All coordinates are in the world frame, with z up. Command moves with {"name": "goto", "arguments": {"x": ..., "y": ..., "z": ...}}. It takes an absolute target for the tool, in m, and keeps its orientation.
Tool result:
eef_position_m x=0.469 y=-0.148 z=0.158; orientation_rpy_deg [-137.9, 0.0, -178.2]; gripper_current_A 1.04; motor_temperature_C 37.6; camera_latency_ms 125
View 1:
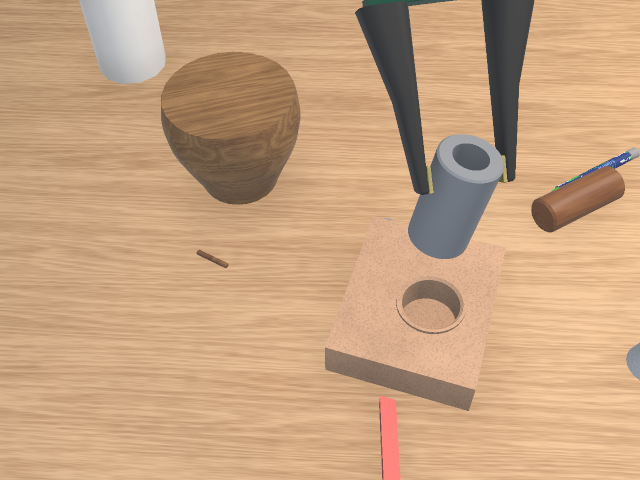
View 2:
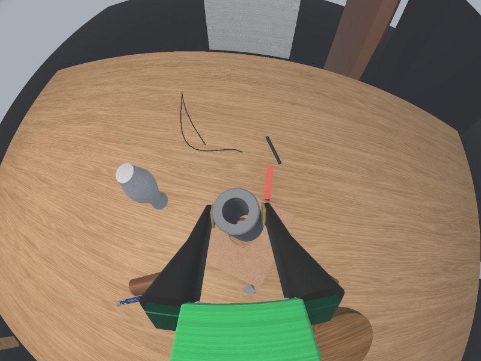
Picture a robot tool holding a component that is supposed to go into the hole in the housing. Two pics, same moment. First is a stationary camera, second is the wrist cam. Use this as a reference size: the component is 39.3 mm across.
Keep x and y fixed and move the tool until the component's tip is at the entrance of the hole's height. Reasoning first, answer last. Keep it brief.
Now at x=0.469 y=-0.148 z=0.158
Move by x=0.000 y=0.000 z=-0.075
x: 0.469 + 0.000 = 0.469
y: -0.148 + 0.000 = -0.148
z: 0.158 - 0.075 = 0.083
Answer: {"name": "goto", "arguments": {"x": 0.469, "y": -0.148, "z": 0.083}}

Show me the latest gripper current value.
1.04 A

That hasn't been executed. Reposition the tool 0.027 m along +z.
{"name": "goto", "arguments": {"x": 0.469, "y": -0.148, "z": 0.185}}
